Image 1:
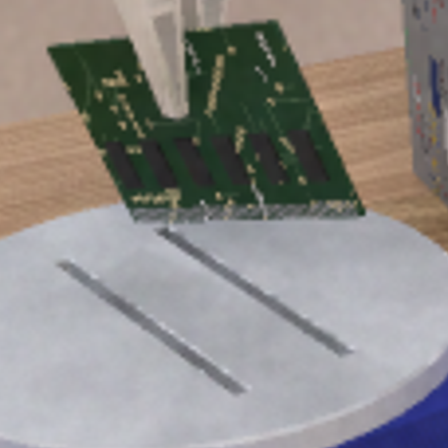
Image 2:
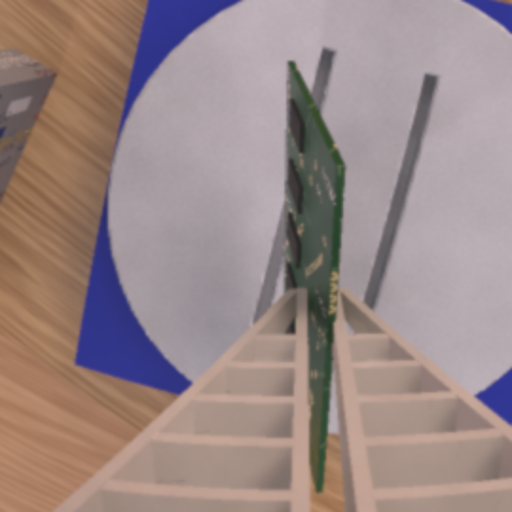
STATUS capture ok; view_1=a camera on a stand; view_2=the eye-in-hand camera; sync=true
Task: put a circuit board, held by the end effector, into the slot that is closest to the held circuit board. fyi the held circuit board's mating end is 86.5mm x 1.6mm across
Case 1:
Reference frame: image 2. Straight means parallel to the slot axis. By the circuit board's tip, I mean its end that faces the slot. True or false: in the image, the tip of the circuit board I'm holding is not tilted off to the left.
False
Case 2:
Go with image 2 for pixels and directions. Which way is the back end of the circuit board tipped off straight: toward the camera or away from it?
The back end is tipped away from the camera.
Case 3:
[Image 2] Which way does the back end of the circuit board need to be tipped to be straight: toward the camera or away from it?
The back end needs to be tipped toward the camera.
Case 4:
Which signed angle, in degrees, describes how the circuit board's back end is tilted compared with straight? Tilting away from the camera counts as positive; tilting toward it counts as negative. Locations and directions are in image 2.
+16°
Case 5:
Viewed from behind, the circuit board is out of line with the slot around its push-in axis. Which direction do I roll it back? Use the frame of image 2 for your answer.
Clockwise
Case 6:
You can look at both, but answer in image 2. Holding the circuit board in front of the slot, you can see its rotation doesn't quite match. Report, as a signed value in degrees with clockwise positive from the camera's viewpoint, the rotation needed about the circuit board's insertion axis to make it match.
+14 degrees
